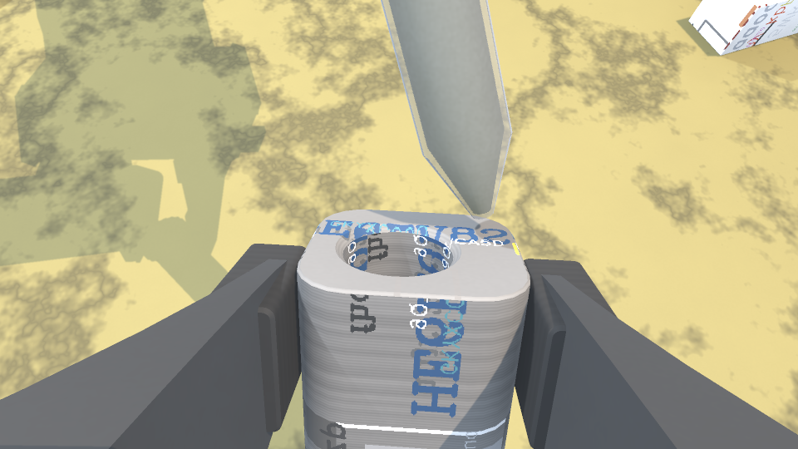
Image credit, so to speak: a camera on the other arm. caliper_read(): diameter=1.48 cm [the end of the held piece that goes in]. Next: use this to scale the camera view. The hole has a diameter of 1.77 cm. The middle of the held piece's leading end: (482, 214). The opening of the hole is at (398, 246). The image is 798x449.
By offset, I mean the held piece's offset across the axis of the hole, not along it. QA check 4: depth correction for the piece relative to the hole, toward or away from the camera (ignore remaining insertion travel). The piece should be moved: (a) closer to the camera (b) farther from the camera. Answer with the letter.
a

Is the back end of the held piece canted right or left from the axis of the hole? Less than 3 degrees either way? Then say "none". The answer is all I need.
left

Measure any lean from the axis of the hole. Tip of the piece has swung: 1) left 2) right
2

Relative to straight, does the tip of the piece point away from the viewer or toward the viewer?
away

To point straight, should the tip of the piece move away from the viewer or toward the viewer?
toward
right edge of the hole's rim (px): (453, 251)
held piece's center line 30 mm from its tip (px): (441, 35)
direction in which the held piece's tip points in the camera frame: [0.27, 0.87, 0.40]
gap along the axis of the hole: 3.0 mm
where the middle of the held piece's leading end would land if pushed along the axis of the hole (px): (481, 230)
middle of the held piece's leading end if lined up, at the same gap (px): (399, 229)
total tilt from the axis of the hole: 18 degrees
